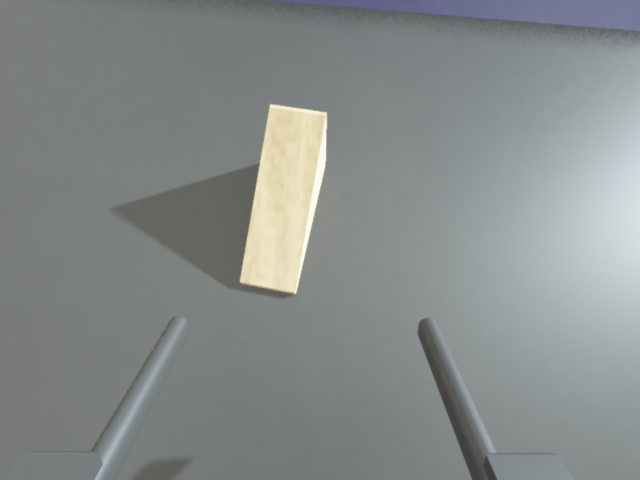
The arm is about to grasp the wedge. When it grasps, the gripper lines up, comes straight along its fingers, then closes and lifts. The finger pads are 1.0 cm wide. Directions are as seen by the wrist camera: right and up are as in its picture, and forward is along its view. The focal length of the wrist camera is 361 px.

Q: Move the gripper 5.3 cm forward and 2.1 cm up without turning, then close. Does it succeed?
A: No
